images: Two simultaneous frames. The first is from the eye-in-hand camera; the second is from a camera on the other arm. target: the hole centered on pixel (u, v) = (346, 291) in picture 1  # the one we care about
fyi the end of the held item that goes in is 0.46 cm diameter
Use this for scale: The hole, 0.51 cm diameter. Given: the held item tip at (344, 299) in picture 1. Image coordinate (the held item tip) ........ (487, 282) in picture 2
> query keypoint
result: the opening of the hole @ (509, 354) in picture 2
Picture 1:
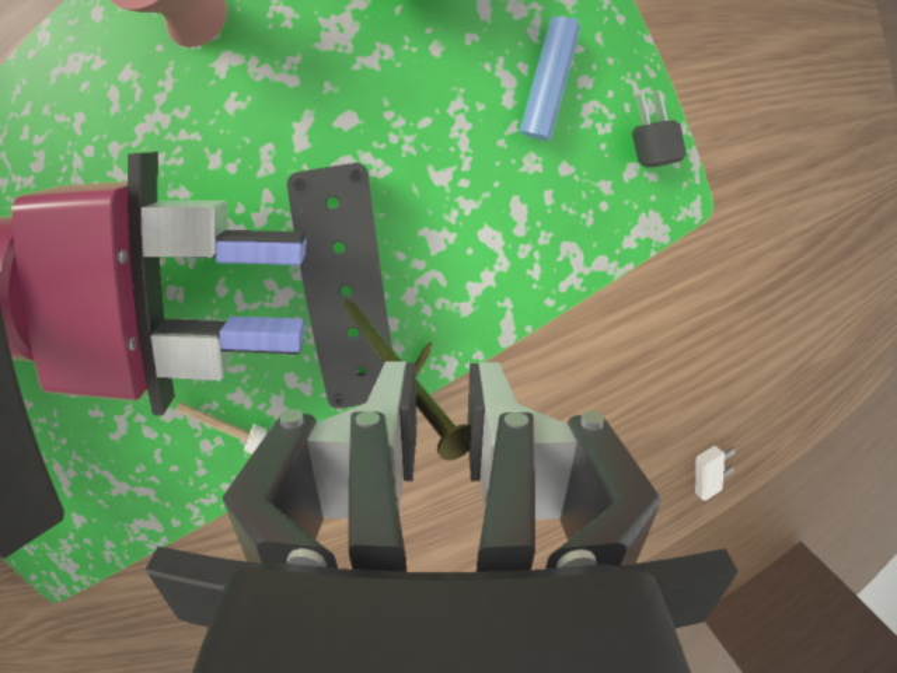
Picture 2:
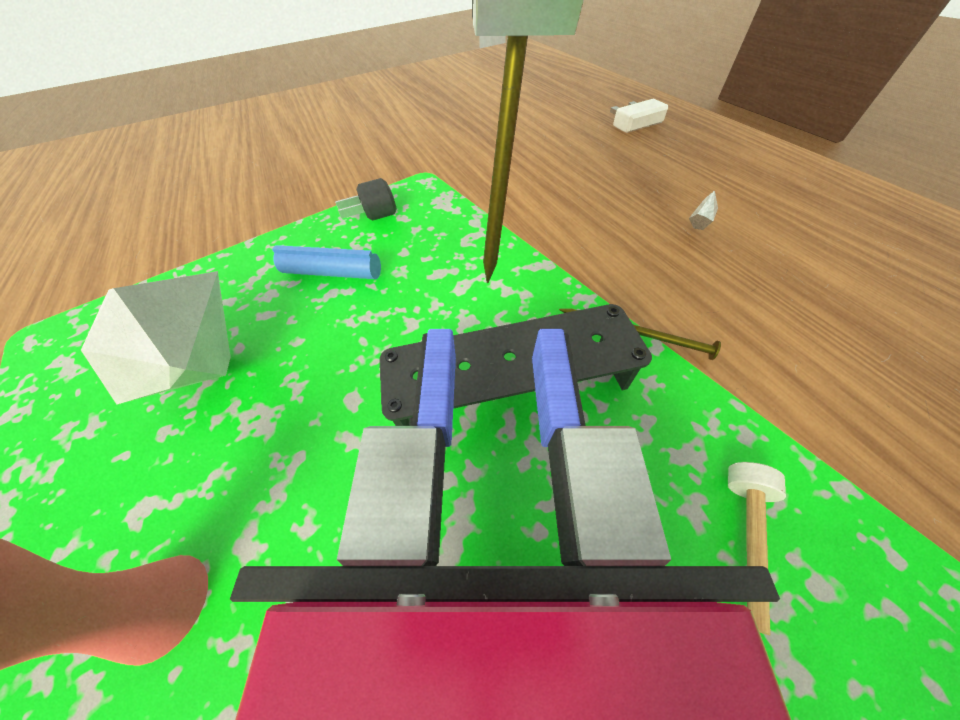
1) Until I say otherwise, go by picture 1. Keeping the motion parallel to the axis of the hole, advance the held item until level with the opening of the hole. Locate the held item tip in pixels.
(345, 274)

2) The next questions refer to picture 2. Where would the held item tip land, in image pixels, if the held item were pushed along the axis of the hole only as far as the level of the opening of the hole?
(491, 357)

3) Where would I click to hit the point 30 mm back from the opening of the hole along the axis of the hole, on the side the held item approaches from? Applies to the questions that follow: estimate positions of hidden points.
(511, 306)

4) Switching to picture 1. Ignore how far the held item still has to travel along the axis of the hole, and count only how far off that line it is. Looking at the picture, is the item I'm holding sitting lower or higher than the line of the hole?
higher

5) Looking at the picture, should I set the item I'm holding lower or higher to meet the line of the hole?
lower

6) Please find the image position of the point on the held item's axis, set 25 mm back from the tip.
(369, 331)

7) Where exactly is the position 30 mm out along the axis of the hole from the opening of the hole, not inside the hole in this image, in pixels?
(345, 311)

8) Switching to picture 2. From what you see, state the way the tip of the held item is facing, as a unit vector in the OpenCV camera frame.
[-0.10, 0.80, 0.59]

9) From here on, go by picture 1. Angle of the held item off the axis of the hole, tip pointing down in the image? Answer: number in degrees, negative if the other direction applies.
-11

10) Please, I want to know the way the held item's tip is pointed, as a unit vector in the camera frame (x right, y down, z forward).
[-0.49, -0.47, 0.73]

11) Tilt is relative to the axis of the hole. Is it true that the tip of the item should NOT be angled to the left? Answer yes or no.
yes

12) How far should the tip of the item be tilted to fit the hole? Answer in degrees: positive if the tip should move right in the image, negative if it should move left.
+18°

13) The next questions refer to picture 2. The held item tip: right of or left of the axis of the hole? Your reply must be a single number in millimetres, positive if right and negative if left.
-8.1
